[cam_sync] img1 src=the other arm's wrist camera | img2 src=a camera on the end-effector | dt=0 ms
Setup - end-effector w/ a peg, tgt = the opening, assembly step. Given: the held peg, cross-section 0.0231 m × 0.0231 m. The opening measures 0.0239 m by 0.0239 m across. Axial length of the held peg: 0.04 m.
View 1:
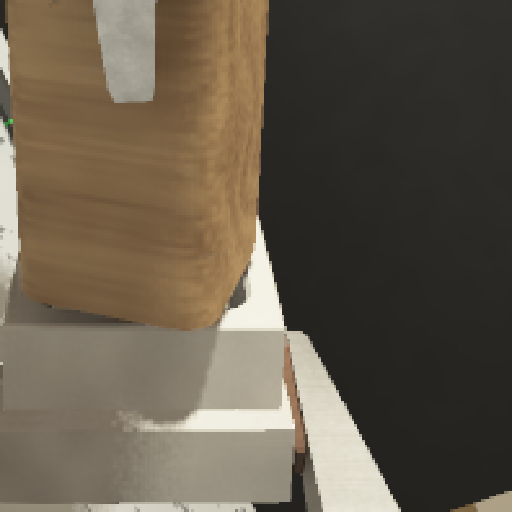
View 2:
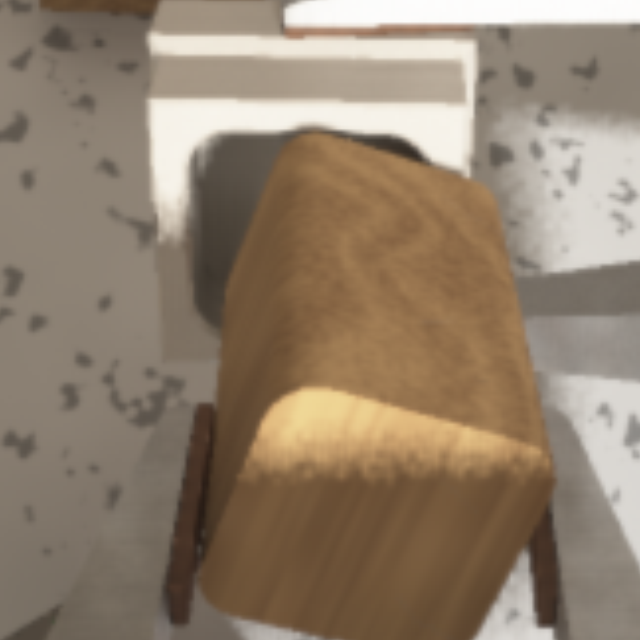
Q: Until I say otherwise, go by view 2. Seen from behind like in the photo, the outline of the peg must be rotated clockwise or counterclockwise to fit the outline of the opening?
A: counterclockwise
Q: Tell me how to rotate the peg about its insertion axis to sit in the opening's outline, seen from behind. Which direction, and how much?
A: Counterclockwise, 19.6 degrees
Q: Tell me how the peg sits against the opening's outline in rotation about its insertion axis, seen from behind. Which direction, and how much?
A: Clockwise, 19.6 degrees
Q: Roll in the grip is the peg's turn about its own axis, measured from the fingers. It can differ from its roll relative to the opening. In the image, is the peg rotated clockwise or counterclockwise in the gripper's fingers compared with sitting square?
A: clockwise
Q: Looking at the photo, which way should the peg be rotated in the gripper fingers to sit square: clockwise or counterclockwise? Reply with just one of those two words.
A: counterclockwise
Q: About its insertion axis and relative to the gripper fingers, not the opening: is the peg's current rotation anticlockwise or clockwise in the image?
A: clockwise
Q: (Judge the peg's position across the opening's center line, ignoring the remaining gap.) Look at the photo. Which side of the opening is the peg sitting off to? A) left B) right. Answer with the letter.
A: B
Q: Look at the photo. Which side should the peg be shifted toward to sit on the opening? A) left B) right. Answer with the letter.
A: A
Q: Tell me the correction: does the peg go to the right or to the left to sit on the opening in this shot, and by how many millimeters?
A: To the left, 5 millimeters
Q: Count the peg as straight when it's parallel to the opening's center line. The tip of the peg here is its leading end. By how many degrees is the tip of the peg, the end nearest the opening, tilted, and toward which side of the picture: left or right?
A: 2.5° to the left
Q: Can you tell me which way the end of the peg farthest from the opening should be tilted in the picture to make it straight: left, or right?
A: Left
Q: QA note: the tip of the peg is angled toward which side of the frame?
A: Left
